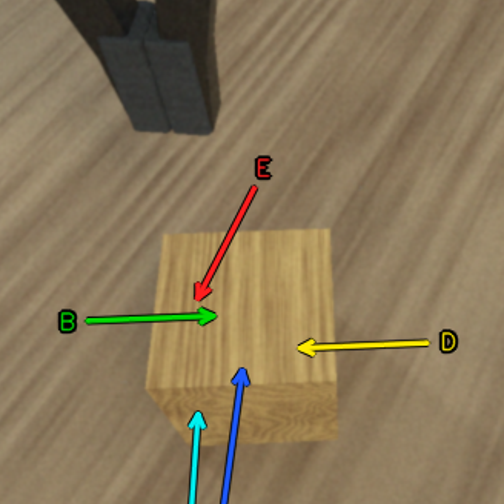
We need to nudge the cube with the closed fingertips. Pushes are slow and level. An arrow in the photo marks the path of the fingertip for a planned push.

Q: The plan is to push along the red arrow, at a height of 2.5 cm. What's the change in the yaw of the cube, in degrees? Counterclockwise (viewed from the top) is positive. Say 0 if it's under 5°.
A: 17
